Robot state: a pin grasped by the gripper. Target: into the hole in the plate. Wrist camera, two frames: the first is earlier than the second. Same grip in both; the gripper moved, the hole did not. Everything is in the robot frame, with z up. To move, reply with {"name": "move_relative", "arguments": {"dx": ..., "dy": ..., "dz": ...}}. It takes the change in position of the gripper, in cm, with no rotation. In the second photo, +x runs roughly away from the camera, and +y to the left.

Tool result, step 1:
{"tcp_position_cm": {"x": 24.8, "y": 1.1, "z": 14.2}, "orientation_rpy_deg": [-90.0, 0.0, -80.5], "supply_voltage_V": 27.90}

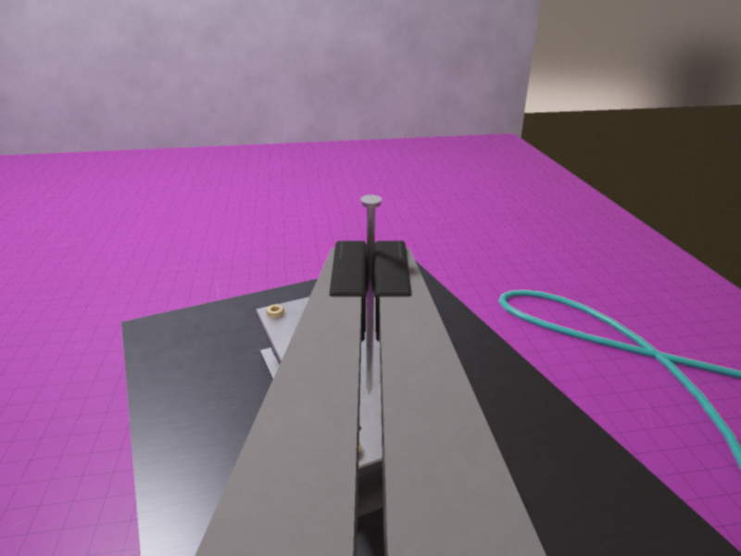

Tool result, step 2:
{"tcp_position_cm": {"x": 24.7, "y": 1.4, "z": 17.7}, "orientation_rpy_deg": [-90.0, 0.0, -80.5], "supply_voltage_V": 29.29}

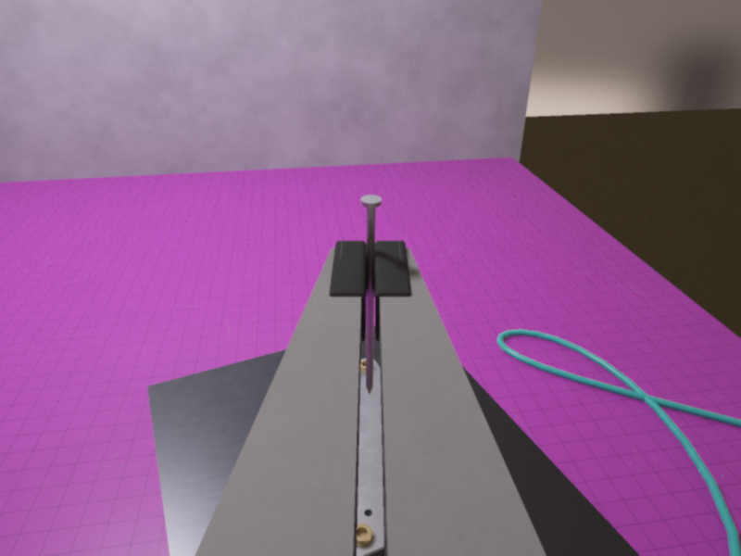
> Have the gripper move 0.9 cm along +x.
{"name": "move_relative", "arguments": {"dx": 0.9, "dy": 0.0, "dz": 0.0}}

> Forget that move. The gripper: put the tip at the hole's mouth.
{"name": "move_relative", "arguments": {"dx": -0.1, "dy": 0.0, "dz": -4.4}}
